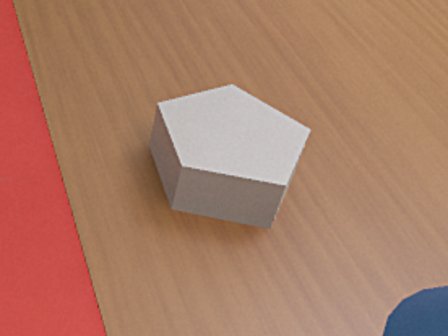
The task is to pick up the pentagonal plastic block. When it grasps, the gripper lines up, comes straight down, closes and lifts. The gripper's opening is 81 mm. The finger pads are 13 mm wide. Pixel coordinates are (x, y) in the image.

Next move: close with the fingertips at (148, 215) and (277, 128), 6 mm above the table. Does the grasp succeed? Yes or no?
Yes
